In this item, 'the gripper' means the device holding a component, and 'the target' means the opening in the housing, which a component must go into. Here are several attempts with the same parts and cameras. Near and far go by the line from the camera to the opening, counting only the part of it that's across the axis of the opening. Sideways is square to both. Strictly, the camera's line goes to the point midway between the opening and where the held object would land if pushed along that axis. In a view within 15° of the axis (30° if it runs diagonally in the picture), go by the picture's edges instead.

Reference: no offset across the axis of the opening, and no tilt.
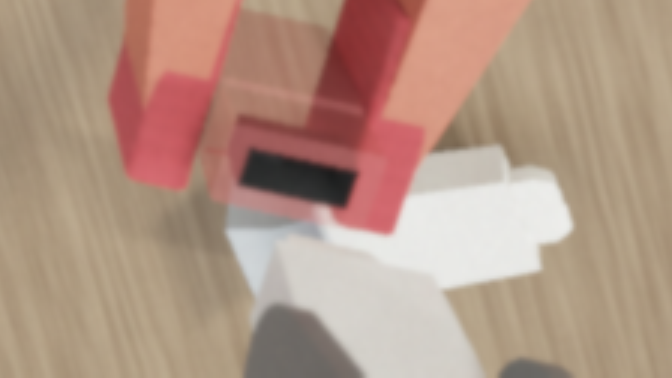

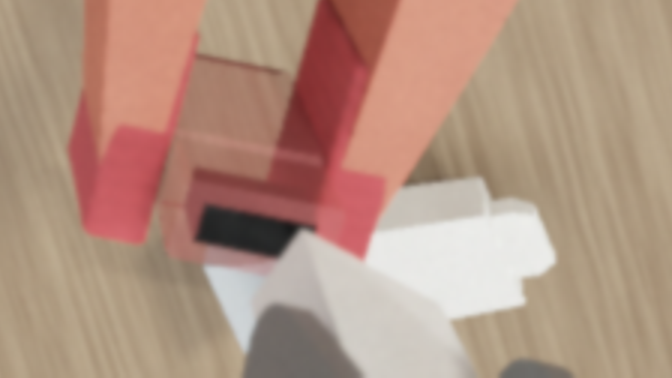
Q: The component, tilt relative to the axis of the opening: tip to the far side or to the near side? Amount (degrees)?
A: 3° to the far side
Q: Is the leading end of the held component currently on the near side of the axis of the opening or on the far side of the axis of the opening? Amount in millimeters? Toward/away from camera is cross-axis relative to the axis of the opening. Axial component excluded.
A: 0.3 mm to the near side
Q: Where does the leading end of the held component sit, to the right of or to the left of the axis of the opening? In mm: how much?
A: 5.6 mm right
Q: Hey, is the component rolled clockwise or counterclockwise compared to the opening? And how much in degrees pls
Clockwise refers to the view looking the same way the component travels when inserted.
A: 18° clockwise
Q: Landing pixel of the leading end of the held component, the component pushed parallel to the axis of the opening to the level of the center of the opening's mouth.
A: [313, 216]

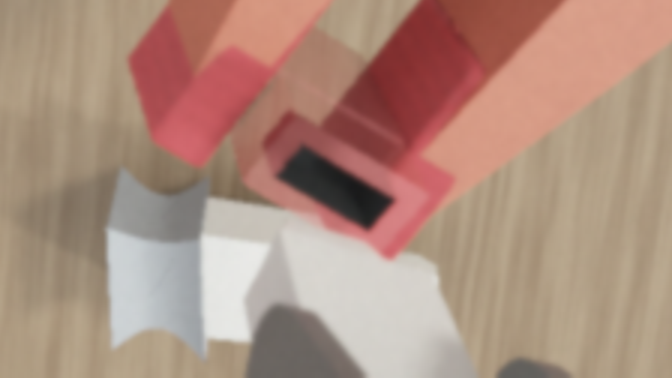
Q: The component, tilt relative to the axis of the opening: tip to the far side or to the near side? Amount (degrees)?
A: 4° to the near side
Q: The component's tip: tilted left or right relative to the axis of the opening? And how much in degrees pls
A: 2° right
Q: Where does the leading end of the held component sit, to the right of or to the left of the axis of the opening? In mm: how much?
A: 2.9 mm left
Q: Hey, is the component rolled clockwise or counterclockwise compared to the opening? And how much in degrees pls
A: 14° counterclockwise
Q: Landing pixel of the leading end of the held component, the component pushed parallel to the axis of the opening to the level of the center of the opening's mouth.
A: [304, 194]

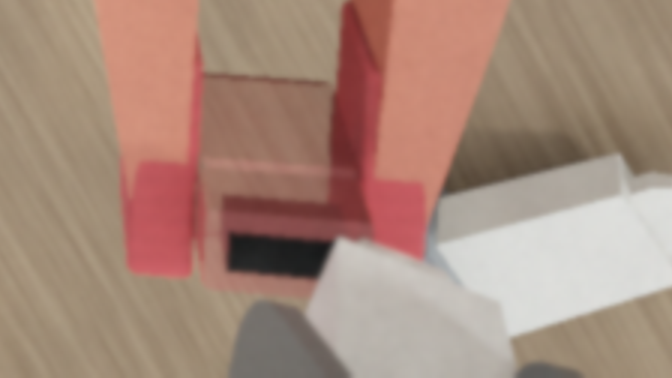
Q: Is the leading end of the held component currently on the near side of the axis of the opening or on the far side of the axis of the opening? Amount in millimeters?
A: 0.5 mm to the near side
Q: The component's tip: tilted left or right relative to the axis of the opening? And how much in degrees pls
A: 8° right
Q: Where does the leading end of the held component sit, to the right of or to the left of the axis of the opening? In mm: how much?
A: 9.4 mm right
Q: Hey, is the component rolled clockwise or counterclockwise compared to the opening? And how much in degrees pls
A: 15° clockwise
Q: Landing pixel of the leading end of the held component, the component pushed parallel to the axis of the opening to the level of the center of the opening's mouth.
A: [390, 237]

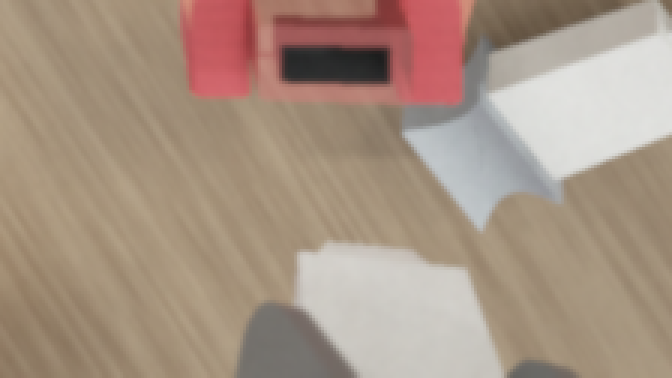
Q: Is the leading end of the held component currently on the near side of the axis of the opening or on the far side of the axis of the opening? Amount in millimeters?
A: 4.7 mm to the far side
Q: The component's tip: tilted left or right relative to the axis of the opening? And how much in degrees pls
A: 2° right
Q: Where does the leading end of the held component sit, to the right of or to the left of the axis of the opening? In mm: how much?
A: 1.7 mm left
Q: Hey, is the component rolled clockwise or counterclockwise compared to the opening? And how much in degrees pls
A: 2° clockwise
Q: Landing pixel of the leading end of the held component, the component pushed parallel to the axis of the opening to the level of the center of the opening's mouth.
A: [329, 107]

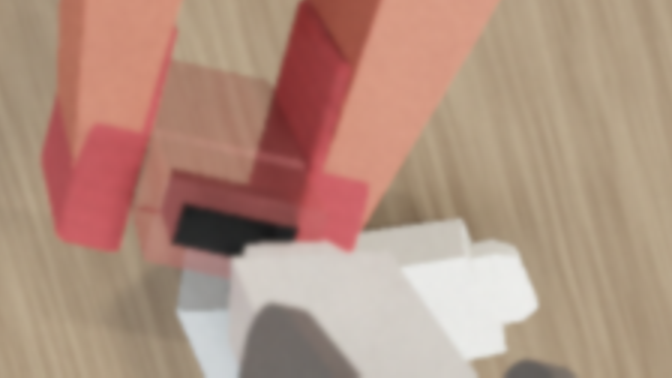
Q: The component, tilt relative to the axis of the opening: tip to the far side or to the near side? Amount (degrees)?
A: 4° to the near side
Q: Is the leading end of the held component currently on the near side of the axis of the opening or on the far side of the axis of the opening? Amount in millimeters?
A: 2.5 mm to the far side
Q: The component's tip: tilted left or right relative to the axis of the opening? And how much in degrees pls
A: 5° left
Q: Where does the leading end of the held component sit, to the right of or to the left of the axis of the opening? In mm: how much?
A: 3.7 mm right
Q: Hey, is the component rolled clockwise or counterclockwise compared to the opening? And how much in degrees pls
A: 13° counterclockwise
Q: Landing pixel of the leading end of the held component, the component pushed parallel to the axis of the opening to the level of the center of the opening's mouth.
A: [283, 248]

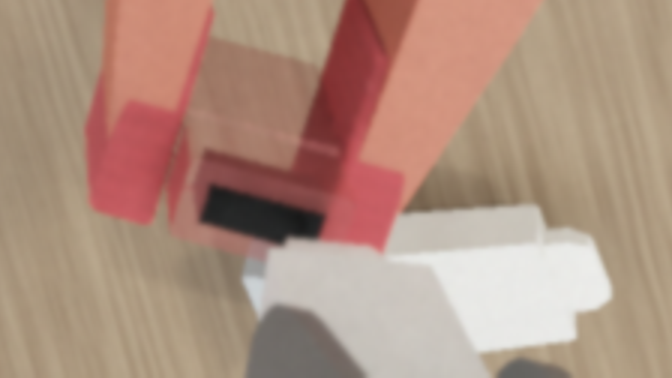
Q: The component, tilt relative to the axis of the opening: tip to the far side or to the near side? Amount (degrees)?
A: 2° to the near side
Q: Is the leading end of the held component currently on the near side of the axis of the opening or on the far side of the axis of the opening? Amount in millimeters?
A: 2.2 mm to the far side
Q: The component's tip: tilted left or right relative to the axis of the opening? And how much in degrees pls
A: 5° left
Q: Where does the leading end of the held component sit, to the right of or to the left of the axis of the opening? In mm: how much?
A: 5.0 mm right
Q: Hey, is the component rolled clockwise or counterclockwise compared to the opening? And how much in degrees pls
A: 8° counterclockwise
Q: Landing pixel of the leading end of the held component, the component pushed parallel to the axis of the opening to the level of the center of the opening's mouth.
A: [322, 233]

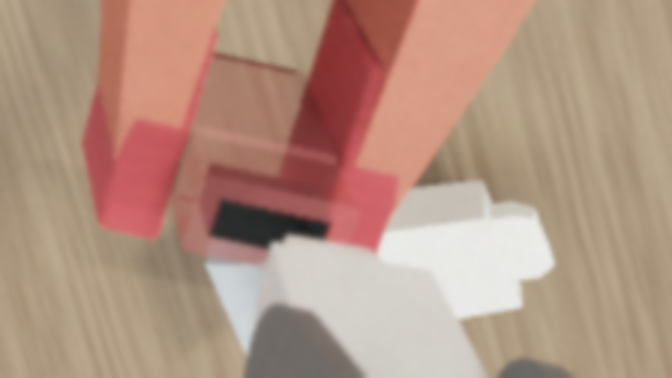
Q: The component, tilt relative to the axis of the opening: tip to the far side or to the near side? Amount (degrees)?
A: 0°
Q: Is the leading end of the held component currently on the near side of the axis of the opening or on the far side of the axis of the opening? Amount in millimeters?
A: 2.6 mm to the near side
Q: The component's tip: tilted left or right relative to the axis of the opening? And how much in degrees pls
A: 0°
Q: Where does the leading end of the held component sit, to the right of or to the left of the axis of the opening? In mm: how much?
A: 4.1 mm right
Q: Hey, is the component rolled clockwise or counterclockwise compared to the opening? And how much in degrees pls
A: 3° counterclockwise
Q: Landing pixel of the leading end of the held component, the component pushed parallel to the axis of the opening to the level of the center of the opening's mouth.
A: [304, 196]
